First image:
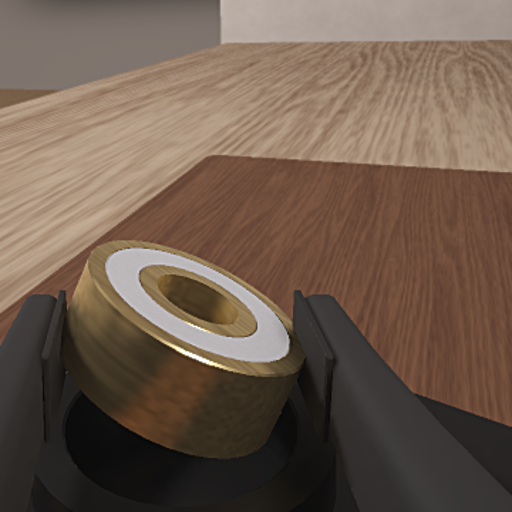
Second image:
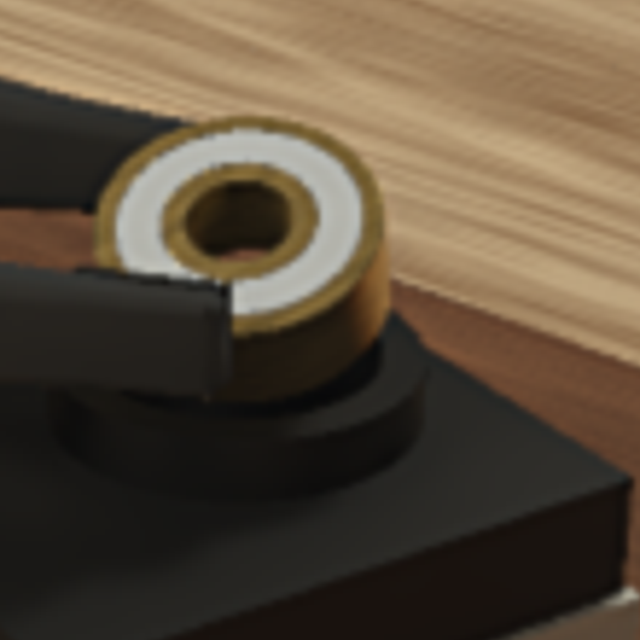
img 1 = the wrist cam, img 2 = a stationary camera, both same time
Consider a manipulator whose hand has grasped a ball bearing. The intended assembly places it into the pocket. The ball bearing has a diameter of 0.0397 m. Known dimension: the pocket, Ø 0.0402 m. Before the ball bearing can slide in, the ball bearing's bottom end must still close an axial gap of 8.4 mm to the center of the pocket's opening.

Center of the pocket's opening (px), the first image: (179, 417)
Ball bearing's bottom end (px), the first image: (165, 371)
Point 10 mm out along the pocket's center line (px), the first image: (177, 365)
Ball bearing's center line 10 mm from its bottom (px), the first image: (187, 322)
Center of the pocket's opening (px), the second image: (237, 350)
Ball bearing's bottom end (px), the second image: (248, 291)
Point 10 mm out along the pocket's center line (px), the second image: (239, 286)
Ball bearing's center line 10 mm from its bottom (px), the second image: (242, 243)
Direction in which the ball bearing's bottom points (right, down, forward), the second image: [0.04, 0.65, 0.76]
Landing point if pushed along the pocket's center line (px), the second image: (247, 344)
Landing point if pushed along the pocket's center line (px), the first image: (166, 414)
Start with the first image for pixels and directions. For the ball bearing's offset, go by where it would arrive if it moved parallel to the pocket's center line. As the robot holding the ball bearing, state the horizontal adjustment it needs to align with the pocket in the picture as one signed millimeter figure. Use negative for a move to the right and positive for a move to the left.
-2 mm
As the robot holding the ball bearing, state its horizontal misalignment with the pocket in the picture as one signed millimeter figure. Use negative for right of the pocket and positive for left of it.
+2 mm
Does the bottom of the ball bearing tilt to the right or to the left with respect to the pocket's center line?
Left
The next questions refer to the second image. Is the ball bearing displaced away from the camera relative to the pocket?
Yes
